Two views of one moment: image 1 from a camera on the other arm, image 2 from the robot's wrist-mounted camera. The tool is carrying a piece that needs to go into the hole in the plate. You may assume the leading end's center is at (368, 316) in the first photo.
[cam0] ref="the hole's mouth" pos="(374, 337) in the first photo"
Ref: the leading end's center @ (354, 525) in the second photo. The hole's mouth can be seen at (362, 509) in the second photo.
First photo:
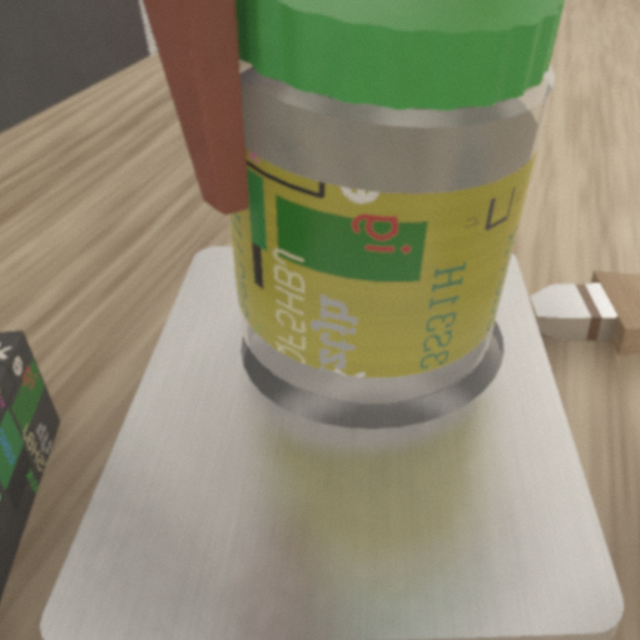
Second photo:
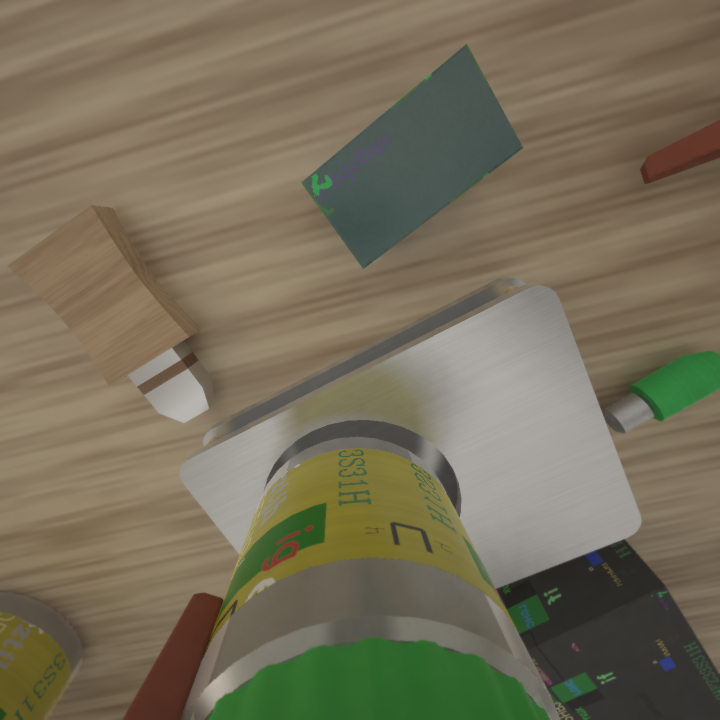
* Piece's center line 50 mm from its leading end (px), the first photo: (381, 138)
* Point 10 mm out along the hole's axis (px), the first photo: (374, 305)
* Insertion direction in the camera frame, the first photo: [-0.04, 0.78, 0.62]
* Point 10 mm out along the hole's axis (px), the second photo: (362, 530)
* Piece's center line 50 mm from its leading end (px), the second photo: (363, 673)
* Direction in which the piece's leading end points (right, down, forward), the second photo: [-0.05, -0.20, 0.98]
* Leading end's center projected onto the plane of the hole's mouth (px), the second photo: (354, 517)
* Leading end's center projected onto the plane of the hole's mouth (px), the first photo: (368, 328)

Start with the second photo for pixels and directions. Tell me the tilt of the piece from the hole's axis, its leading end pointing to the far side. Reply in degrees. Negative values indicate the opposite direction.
6

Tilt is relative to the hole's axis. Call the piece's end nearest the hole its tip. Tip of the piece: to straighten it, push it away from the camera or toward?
Toward

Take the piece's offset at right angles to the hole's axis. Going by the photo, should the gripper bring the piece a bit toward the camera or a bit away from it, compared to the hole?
A bit toward the camera, 3.3 mm.

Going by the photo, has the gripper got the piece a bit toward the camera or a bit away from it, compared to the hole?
A bit away from the camera, 3.3 mm.

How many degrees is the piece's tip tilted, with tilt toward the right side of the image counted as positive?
-3°

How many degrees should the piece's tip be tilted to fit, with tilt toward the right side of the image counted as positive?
3°

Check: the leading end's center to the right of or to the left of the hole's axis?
Left

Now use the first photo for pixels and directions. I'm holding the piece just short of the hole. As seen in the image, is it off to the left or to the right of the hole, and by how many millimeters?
To the left, 1.6 mm

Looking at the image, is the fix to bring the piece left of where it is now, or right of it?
The fix is to bring it right.
